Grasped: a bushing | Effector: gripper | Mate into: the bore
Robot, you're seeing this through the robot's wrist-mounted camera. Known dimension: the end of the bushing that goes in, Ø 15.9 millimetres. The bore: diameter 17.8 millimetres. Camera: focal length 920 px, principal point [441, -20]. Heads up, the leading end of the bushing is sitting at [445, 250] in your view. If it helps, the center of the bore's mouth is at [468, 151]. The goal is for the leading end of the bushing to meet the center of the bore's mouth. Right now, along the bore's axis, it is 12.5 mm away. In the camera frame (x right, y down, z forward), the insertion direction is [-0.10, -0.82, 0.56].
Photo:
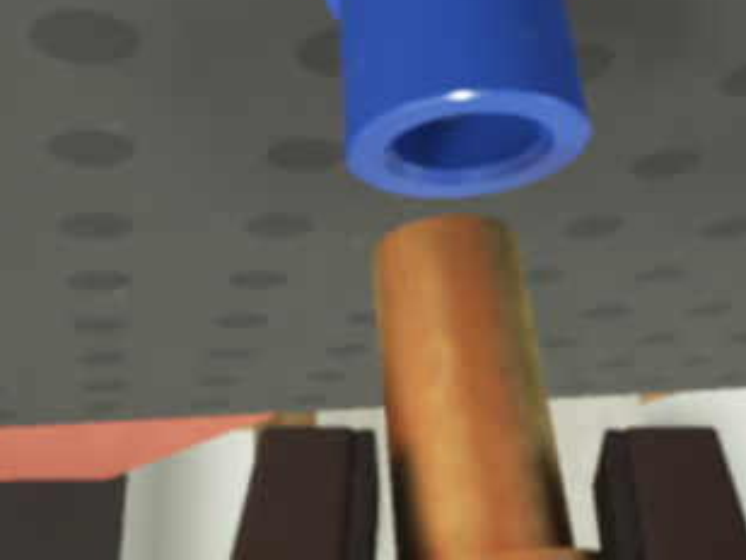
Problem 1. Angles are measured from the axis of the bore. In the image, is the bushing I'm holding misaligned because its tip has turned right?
No
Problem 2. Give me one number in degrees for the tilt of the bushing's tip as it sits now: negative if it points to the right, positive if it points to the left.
+2°
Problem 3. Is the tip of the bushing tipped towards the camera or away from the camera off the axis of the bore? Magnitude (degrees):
7° away
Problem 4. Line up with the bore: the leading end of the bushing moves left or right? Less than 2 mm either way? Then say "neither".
Right
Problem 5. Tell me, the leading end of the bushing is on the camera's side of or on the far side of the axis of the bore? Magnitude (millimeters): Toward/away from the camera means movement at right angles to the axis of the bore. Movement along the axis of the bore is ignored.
3.1 mm to the camera's side
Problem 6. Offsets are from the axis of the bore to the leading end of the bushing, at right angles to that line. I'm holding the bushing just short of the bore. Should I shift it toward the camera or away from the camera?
I should shift it away from the camera.
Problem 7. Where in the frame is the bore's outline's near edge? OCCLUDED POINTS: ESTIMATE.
[466, 119]
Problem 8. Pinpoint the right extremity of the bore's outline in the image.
[542, 143]
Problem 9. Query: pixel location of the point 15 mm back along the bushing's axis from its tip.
[464, 393]
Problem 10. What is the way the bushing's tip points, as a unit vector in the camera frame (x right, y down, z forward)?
[-0.12, -0.74, 0.66]
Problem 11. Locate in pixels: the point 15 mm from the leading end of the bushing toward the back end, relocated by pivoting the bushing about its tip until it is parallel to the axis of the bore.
[460, 399]
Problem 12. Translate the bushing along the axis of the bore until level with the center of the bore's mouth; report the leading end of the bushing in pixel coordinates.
[434, 144]
